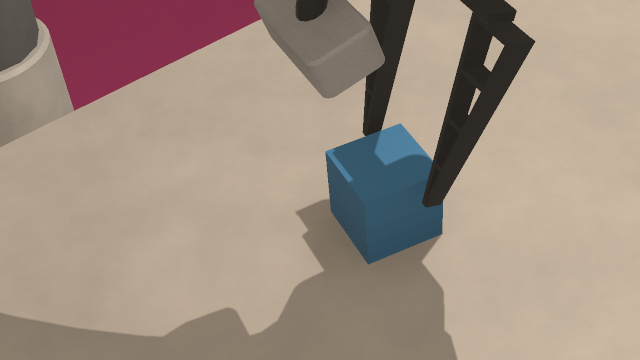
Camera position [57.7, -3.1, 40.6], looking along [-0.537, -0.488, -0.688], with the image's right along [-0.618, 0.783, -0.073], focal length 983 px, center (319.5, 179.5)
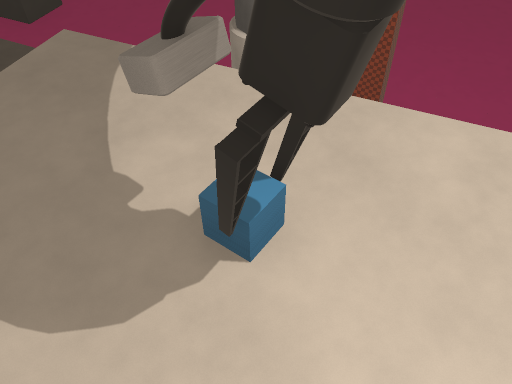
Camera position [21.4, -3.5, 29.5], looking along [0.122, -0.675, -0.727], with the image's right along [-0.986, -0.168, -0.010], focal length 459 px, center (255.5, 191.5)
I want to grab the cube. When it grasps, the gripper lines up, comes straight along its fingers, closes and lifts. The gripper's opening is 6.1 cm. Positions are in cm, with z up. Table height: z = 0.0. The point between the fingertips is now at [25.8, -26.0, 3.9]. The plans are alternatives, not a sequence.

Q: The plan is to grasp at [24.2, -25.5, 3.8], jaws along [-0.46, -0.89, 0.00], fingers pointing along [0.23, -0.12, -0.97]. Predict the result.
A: It slips out as the fingers close.

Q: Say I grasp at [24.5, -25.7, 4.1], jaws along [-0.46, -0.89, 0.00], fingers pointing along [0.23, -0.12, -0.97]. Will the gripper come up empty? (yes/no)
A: no

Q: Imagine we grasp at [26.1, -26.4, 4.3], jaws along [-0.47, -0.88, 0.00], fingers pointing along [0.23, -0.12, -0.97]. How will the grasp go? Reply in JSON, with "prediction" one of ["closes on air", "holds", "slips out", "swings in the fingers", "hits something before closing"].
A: {"prediction": "holds"}
